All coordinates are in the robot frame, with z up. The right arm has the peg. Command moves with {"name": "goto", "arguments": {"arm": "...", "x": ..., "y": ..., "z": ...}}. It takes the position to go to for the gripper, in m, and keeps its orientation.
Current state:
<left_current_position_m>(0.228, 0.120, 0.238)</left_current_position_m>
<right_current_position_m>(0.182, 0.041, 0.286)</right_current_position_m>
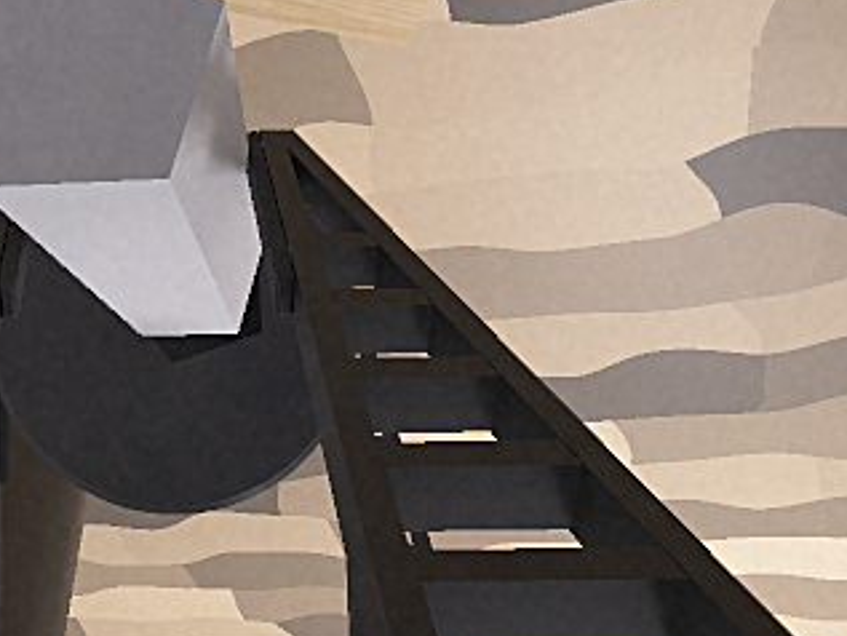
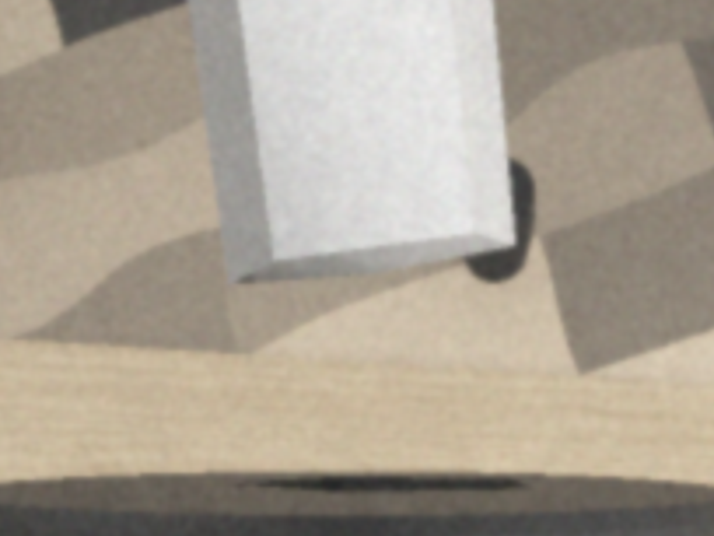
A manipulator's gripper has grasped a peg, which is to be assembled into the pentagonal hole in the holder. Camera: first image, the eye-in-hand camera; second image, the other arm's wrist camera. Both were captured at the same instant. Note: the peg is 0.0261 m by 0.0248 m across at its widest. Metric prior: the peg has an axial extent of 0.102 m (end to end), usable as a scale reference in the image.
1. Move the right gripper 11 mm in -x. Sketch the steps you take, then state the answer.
Now at (0.182, 0.041, 0.286)
Move by (-0.011, 0.000, 0.000)
x: 0.182 - 0.011 = 0.171
y: 0.041 + 0.000 = 0.041
z: 0.286 + 0.000 = 0.286
So: {"name": "goto", "arguments": {"arm": "right", "x": 0.171, "y": 0.041, "z": 0.286}}
